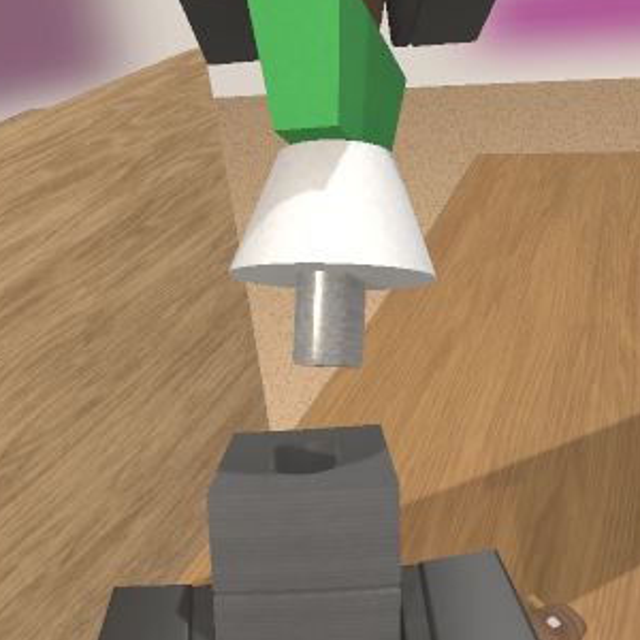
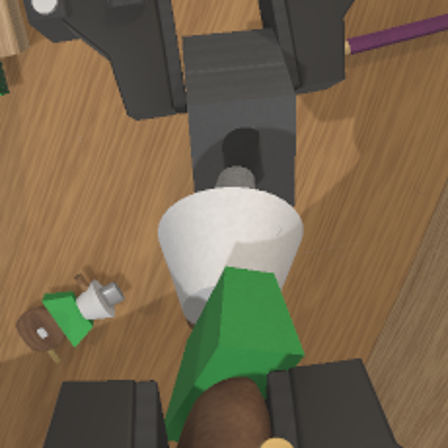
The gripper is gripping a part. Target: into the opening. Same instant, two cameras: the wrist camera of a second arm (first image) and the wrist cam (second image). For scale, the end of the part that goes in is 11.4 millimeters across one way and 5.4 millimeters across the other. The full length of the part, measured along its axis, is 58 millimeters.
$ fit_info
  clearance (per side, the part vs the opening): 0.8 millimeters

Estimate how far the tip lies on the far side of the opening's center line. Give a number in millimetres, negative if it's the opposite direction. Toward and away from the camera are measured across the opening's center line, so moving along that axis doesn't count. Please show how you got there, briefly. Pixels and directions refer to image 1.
Image 1: tip at [328, 366], opening at [305, 456]
Image 2: tip at [231, 189], opening at [244, 159]
Let g be the gap along the axis, d the offset away from image 1's camera, and s the offset to the right in image 1
s ≈ 2.9 mm
In image 1 it looks 8.9 mm out along the axis: 0.96 g + 0.28 d = 8.9
In image 2 it looks 4.2 mm out along the axis: 0.6 g + 0.79 d - 0.07 s = 4.2
Solving: g = 9.8 mm, d = -1.9 mm
Final answer: -1.9

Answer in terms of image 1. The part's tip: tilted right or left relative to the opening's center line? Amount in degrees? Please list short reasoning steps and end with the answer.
Tip at [328, 366]
30 mm back along its center line: [336, 83]
If it were straight, that would be at [306, 69]
The difference has a component of 30.4 px right
At about 9.47 px/mm, that's 30.4 / 9.47 = 3.2 mm
Its back end leans asin(3.2 / 30) = 6° that way, so its tip points left
Final answer: left, 6°

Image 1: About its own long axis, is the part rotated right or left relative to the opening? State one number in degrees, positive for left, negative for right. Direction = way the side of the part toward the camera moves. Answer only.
17

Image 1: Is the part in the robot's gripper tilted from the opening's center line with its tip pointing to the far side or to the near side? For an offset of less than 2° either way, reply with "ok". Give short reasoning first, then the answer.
If it were straight, the part would be seen about 80° from end-on
It's seen about 91° from end-on
Its back end leans 91 - 80 = 11° to the far side, so its tip points to the near side
Final answer: near side

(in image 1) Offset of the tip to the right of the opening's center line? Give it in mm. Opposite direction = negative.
2.9

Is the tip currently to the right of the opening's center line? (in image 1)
yes
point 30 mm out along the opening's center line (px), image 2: [265, 290]
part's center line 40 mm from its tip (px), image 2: [221, 433]
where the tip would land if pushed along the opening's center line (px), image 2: [226, 152]
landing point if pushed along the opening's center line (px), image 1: [333, 459]
